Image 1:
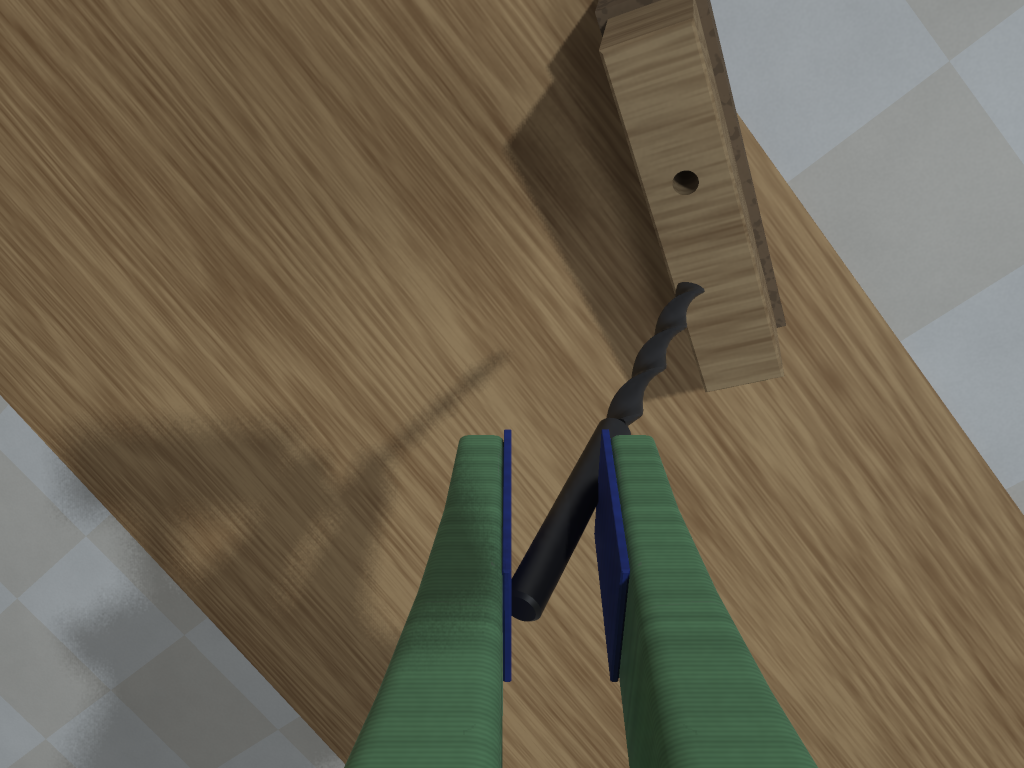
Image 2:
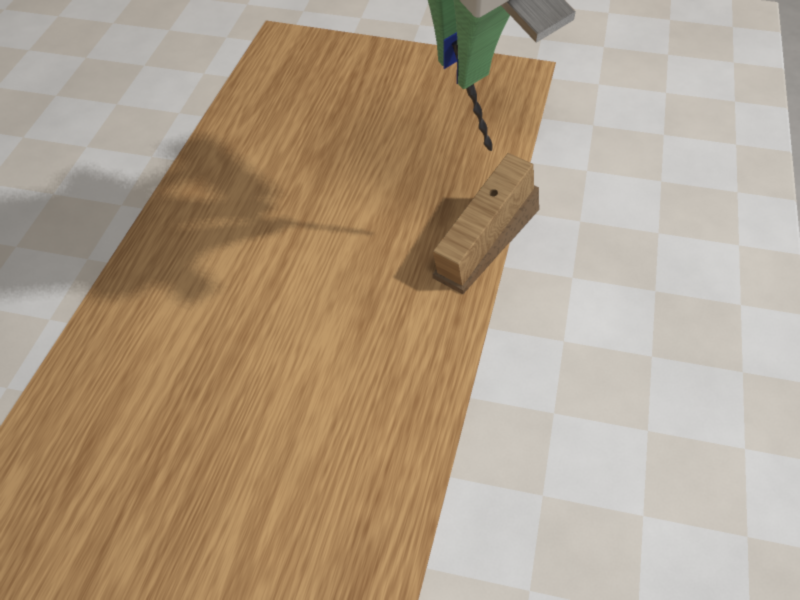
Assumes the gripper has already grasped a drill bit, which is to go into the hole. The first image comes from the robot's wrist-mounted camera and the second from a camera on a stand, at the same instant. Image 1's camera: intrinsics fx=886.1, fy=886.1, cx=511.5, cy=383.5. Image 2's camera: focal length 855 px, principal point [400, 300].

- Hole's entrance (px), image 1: [685, 182]
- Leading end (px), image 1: [690, 288]
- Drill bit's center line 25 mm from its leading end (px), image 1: [646, 372]
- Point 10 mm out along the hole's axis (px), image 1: [685, 203]
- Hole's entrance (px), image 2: [493, 192]
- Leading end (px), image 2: [489, 149]
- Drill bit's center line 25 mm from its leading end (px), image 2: [478, 113]
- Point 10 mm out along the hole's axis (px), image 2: [492, 182]
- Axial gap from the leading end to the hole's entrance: 42 mm
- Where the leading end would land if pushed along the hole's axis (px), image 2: [493, 194]
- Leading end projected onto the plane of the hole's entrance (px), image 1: [689, 186]

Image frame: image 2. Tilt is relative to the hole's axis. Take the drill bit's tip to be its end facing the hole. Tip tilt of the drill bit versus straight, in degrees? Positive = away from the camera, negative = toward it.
-11°

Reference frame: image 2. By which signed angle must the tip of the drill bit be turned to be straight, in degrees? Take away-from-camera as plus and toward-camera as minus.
+11°

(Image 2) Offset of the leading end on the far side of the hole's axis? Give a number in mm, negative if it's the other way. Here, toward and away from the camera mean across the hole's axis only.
-1

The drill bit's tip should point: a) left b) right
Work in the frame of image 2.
a

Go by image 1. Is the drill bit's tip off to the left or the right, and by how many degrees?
The right, 15°

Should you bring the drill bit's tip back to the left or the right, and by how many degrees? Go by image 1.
The left, 15°

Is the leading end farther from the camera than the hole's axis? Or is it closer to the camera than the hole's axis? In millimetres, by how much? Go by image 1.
1 mm farther

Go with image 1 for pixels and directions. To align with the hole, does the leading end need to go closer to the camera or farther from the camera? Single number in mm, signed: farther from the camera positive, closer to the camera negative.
-1
